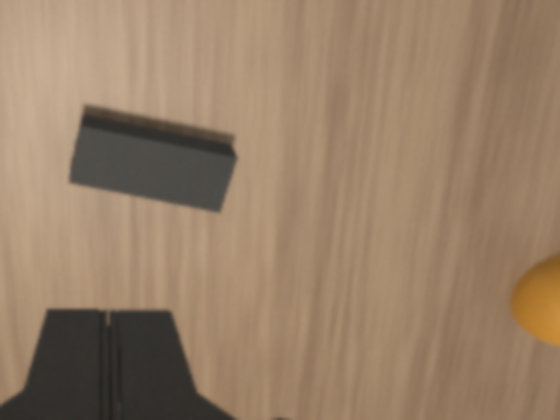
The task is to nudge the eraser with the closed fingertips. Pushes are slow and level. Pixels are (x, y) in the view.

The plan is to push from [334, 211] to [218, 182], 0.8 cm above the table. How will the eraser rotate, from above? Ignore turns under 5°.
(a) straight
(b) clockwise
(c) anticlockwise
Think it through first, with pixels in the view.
In the view, it goes mostly left.
The center of mass is at [151, 163].
The push's line passes through the center of mass.
Pushing left, through the center of mass, slides it with almost no turn.
Answer: a
